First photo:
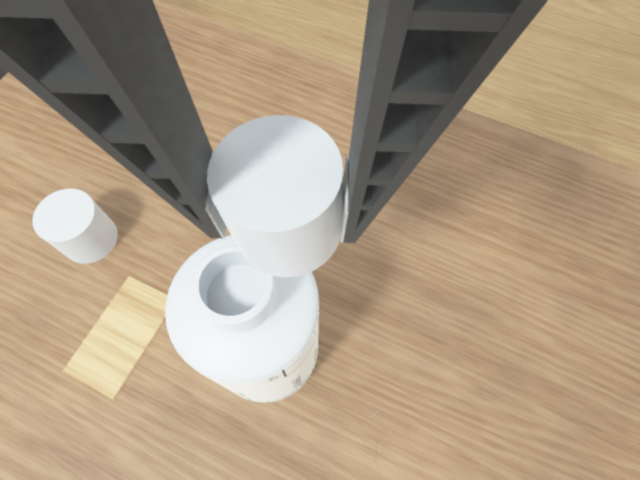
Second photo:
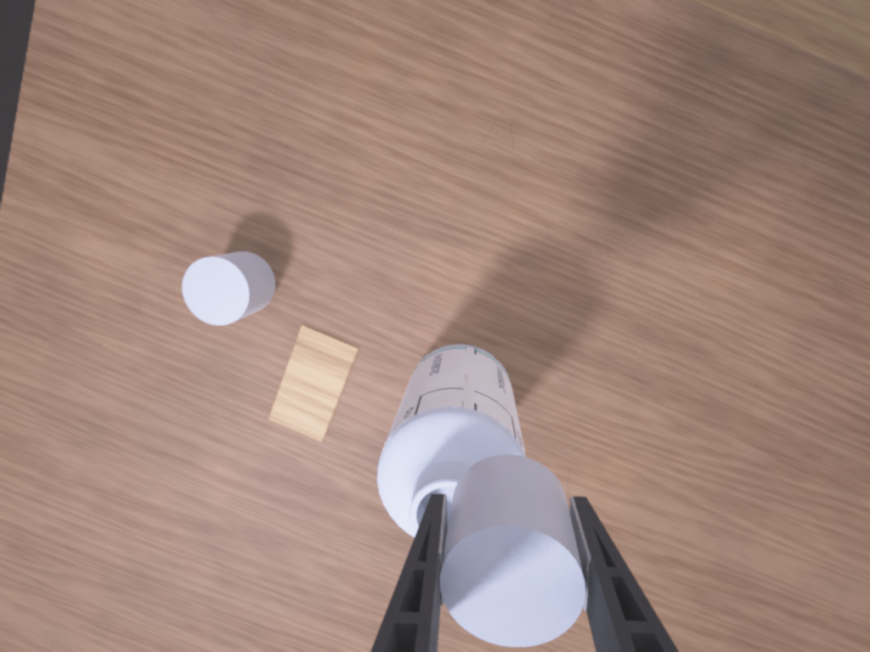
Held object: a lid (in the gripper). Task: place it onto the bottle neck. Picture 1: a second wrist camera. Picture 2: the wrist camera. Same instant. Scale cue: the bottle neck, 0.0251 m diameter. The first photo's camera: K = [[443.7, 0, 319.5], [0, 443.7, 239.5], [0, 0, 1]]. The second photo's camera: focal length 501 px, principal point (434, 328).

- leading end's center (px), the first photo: (288, 226)
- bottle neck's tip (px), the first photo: (232, 282)
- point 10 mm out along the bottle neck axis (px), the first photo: (226, 271)
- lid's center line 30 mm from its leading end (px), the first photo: (274, 170)
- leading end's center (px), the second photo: (509, 505)
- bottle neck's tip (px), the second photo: (449, 517)
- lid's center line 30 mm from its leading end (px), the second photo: (511, 587)
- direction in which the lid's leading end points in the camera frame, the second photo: [0.13, -0.25, 0.96]
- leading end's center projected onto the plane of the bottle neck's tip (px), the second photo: (506, 479)
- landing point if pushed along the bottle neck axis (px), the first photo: (291, 245)
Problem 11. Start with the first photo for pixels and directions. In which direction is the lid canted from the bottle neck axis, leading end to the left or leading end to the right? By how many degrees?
right, 3.1°
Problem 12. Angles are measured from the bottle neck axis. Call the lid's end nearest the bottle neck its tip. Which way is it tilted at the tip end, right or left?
right
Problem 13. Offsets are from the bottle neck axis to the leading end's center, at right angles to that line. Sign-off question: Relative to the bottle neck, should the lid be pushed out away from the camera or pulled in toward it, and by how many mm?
In toward the camera, 6.4 mm
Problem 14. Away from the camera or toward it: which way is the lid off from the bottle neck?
away
